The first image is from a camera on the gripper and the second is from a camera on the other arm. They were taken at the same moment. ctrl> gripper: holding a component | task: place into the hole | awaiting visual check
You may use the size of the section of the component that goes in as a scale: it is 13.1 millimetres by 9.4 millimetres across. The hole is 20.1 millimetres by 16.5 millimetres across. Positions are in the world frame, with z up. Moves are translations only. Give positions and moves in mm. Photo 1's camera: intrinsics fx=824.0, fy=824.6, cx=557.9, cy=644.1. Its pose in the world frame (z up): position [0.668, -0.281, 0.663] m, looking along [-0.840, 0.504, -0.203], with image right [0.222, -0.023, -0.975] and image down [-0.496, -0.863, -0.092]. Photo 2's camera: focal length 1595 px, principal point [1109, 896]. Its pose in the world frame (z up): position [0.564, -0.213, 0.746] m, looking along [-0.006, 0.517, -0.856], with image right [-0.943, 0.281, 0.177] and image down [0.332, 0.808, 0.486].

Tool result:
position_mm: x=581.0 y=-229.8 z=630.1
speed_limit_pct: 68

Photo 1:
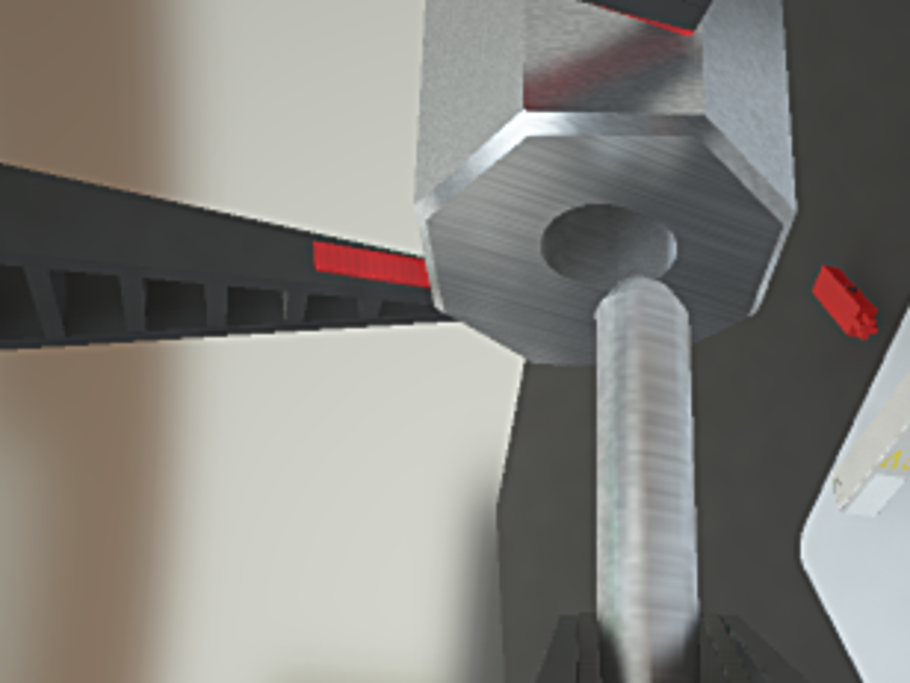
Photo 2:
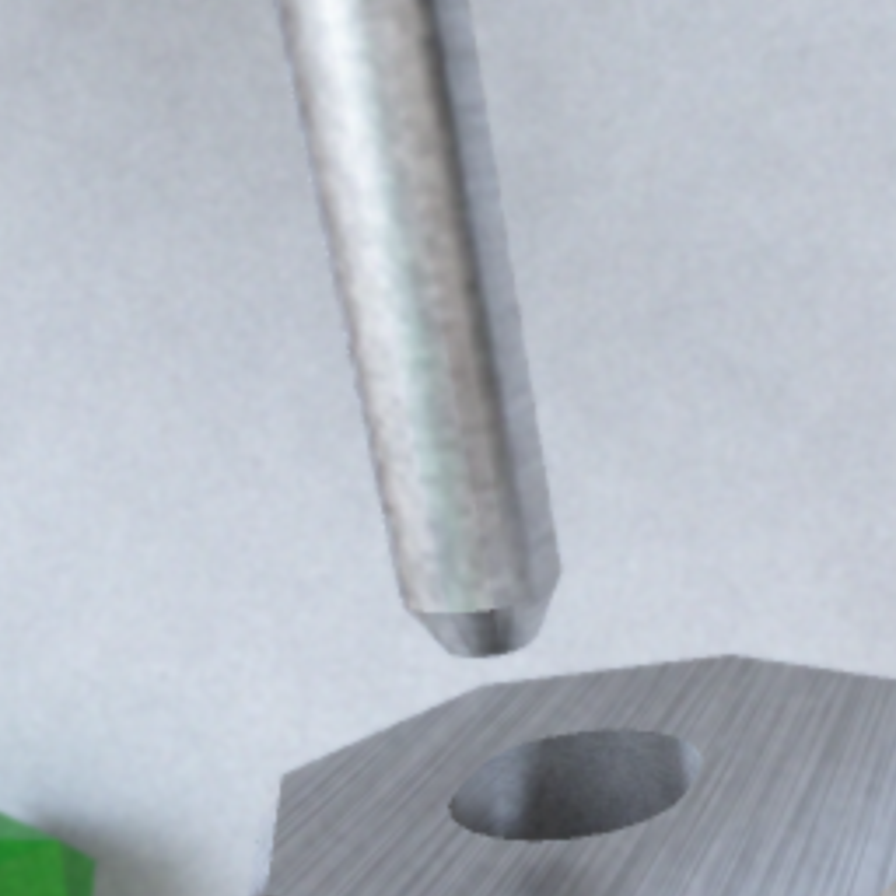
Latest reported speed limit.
68%
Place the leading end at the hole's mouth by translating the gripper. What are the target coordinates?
x=579.2 y=-219.1 z=633.8
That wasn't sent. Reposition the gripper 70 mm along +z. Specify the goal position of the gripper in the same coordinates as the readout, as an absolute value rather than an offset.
x=581.0 y=-229.8 z=700.1
